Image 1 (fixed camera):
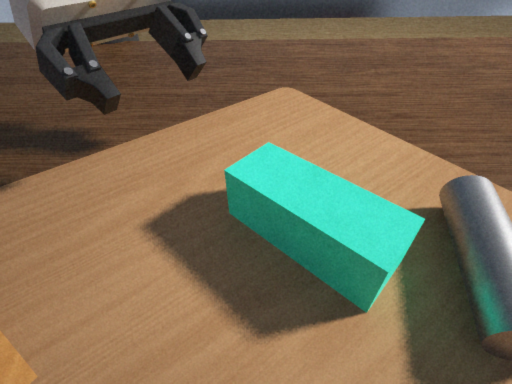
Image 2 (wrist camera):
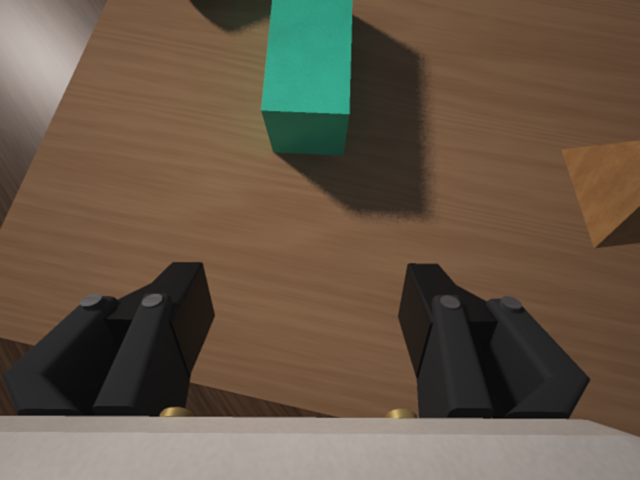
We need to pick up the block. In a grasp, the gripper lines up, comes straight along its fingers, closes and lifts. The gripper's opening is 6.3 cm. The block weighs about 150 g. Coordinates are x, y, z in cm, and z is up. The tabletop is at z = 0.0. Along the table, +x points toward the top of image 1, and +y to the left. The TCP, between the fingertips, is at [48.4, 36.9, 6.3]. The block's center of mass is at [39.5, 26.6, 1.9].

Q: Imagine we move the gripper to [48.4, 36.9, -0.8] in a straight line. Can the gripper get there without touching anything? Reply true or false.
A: false
